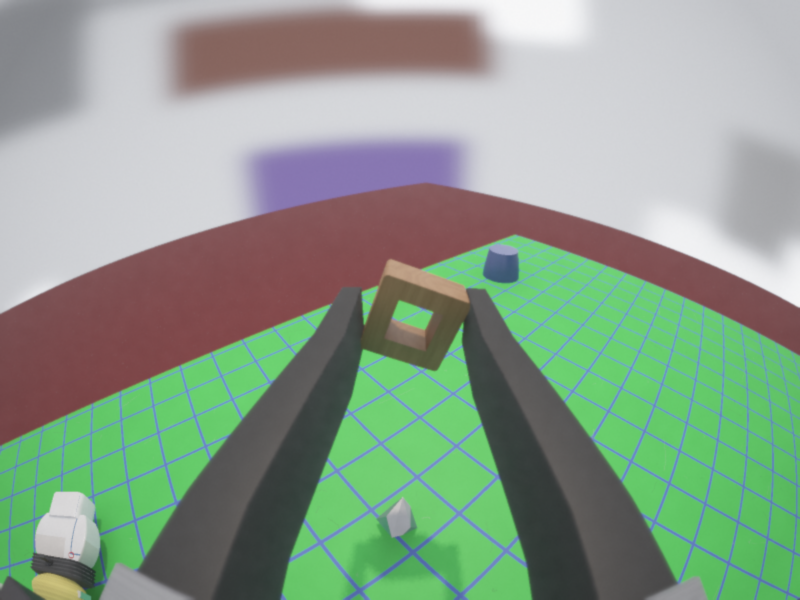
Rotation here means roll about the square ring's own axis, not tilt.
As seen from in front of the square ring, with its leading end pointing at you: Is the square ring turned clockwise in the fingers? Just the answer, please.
No

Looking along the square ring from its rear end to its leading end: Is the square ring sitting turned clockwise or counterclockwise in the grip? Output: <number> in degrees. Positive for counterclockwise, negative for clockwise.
-20

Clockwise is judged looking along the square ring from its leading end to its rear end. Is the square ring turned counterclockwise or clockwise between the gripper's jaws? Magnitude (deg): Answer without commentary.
Counterclockwise, 20°

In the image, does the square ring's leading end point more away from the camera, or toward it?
Away

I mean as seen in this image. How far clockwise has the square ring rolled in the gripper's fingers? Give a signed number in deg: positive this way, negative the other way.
20
